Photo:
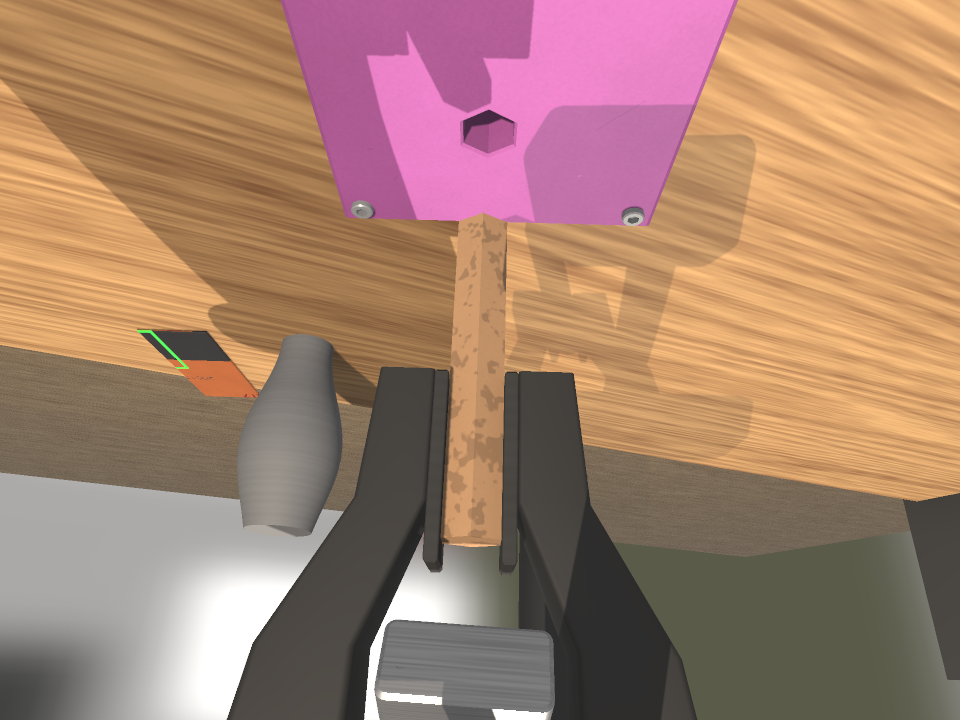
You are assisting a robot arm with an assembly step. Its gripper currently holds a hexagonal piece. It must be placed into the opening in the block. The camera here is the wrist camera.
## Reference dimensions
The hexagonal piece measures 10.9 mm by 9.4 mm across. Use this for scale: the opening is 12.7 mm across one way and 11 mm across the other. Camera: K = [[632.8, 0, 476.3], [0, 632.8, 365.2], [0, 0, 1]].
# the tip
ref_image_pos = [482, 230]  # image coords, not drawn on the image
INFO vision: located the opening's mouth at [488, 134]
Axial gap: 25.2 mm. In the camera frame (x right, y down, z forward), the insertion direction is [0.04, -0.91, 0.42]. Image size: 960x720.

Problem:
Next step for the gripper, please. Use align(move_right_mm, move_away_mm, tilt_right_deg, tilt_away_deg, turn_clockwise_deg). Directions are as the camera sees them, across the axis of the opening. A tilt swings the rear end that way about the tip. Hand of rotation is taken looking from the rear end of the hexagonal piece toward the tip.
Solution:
align(0.4, 0.0, 0, 0, 0)
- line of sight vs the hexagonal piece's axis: 53.2 degrees
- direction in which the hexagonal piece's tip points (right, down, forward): [0.04, -0.91, 0.42]
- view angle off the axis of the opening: 45.3 degrees
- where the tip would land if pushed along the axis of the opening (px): [486, 134]
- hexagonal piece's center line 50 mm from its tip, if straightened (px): [473, 476]
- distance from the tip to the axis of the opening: 0 mm
